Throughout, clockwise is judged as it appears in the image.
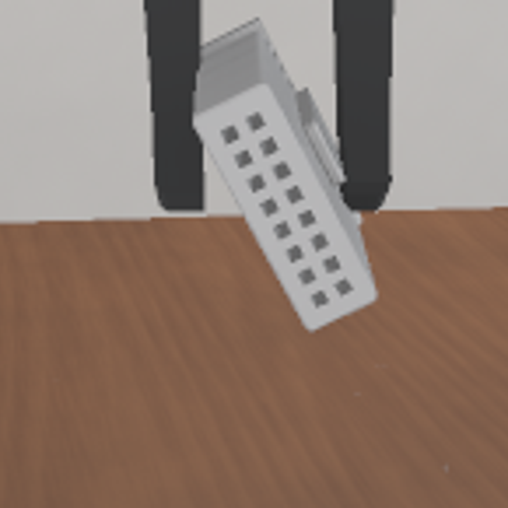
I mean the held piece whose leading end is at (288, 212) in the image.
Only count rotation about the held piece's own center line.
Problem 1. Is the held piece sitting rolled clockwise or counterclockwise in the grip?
Counterclockwise
